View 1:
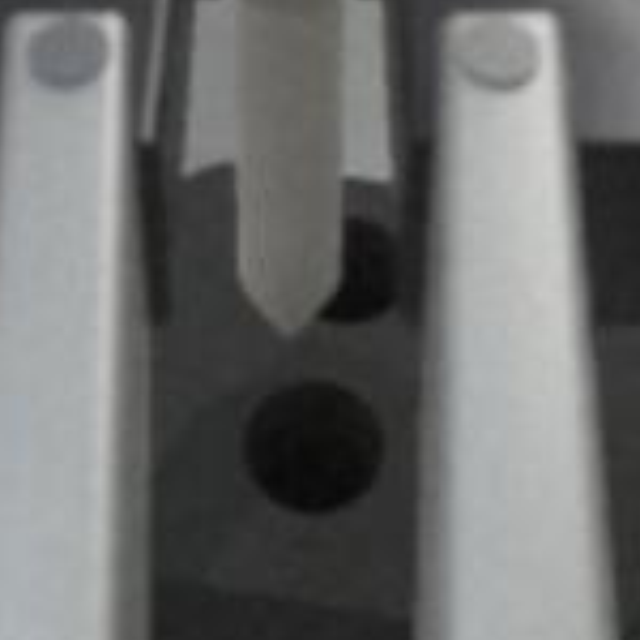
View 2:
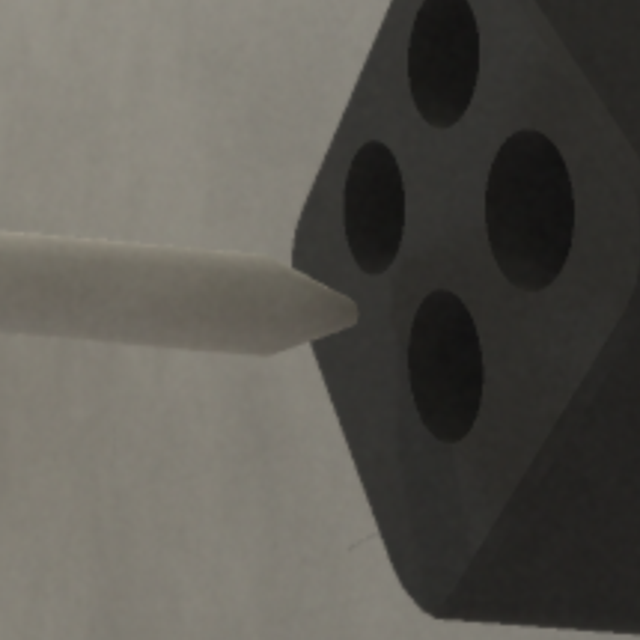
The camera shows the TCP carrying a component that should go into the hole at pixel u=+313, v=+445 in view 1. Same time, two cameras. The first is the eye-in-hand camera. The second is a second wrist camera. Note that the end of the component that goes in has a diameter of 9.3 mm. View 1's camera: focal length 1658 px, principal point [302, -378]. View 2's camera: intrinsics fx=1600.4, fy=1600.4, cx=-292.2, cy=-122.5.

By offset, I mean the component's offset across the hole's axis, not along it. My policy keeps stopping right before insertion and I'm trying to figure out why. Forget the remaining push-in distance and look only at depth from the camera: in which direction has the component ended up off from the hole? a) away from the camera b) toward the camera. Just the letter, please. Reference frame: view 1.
a
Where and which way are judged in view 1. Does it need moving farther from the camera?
No.
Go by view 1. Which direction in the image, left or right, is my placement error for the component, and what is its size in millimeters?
Left, 2.3 mm
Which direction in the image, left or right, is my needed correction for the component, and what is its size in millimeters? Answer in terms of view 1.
Right, 2.3 mm
